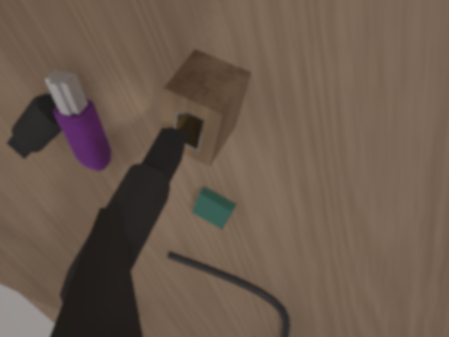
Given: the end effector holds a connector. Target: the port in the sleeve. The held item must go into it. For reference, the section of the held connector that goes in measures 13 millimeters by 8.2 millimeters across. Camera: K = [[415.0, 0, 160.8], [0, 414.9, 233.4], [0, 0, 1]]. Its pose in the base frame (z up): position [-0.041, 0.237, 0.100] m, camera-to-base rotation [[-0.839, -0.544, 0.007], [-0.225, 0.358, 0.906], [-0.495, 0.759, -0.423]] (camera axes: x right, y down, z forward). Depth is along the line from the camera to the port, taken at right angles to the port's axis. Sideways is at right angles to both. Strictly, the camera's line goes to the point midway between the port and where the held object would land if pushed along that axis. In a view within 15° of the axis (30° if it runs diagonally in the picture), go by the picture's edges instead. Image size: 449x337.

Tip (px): (172, 142)
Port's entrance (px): (188, 130)
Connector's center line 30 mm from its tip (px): (131, 216)
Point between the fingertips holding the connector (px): (110, 233)
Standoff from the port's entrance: 6.1 mm
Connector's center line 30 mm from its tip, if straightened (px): (121, 213)
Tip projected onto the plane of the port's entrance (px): (182, 129)
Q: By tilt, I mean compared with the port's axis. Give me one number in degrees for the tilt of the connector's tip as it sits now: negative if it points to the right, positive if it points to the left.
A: +5.4°
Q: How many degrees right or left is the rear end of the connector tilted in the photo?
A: 5.4° right.
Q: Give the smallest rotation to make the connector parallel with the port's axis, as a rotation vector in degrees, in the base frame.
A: [-2, 6, 0]
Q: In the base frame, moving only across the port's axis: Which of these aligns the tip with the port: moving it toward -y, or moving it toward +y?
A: -y
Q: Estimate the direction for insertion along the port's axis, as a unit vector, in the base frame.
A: [0.00, 0.00, -1.00]
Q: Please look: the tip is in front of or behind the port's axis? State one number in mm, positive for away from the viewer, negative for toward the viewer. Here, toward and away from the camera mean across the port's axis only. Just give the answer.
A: 1.5
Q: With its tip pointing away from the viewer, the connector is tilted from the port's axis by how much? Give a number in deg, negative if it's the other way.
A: 3.1
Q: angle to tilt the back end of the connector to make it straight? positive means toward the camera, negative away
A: -3.1°
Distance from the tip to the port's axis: 2.3 mm
